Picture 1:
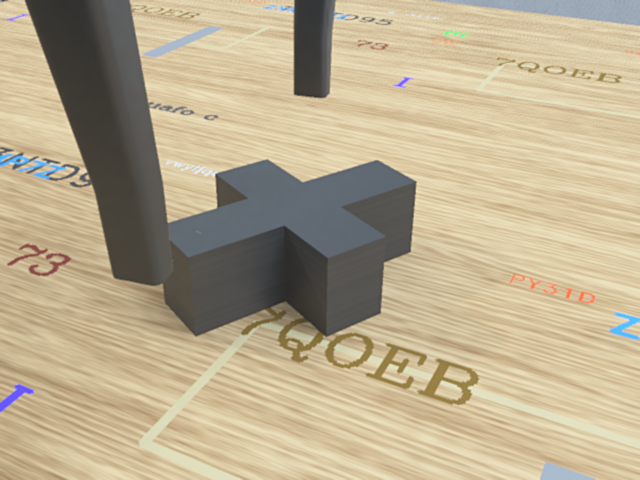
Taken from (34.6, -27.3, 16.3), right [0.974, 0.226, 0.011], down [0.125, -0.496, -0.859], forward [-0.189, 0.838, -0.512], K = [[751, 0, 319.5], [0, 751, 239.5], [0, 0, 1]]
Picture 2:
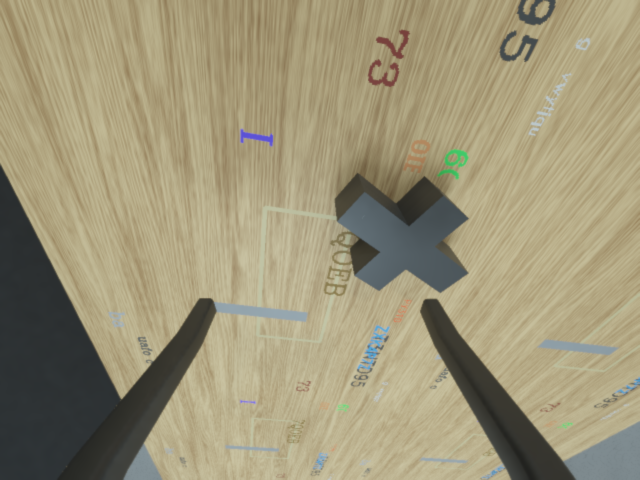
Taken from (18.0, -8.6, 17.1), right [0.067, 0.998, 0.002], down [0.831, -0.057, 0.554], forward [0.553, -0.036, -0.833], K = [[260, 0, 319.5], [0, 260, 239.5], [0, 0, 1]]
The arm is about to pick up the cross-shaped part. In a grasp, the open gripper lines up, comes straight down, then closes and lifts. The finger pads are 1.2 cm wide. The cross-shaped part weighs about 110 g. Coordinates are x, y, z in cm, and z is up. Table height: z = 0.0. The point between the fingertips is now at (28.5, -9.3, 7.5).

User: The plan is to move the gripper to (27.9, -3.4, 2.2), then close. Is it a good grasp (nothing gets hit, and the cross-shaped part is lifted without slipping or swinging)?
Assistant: Yes

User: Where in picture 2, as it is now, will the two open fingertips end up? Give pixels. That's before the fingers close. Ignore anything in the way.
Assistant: (325, 236) and (485, 236)

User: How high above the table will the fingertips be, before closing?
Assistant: 2.2 cm

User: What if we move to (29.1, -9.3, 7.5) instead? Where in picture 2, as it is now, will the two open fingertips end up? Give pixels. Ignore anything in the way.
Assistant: (218, 314) and (419, 314)

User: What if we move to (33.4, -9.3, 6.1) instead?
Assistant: (243, 339) and (404, 340)

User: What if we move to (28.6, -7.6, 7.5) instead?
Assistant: (249, 306) and (454, 306)

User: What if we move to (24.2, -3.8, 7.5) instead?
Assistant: (313, 231) and (565, 232)

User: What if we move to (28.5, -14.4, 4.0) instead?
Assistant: (157, 267) and (325, 267)

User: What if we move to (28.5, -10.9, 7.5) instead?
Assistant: (186, 307) and (391, 307)

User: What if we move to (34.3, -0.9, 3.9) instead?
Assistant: (363, 316) and (506, 316)

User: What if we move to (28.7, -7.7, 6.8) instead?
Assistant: (249, 296) and (446, 297)
